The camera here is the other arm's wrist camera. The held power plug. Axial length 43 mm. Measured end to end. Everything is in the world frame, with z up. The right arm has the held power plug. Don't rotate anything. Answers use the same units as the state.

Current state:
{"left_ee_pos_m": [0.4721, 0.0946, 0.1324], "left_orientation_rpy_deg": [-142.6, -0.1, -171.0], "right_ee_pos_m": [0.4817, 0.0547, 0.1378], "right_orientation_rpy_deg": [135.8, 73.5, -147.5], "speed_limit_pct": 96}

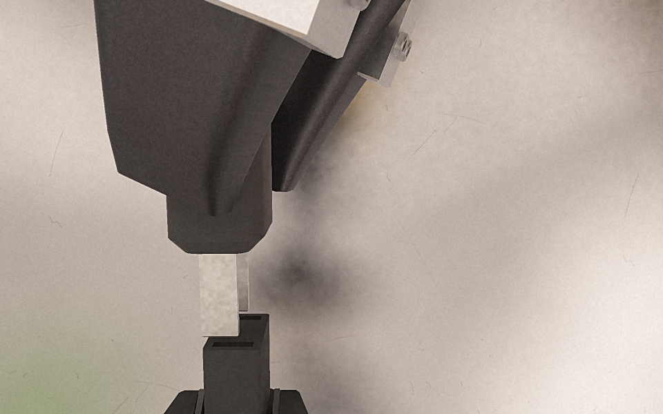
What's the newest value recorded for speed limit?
96%
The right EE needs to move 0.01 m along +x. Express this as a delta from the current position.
[0.0100, 0.0000, 0.0000]
